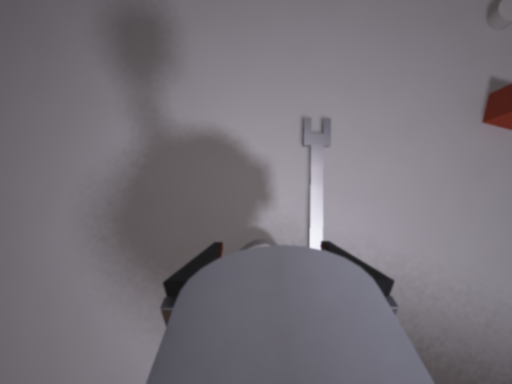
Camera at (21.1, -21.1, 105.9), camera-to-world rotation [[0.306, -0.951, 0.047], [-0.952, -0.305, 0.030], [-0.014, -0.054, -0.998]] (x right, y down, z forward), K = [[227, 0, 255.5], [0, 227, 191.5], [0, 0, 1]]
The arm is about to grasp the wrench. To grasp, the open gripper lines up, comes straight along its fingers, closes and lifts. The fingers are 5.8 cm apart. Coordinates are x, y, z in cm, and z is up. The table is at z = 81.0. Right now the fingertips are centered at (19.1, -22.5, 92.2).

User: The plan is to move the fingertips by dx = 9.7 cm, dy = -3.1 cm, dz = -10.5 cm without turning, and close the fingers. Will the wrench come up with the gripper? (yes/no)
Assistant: yes
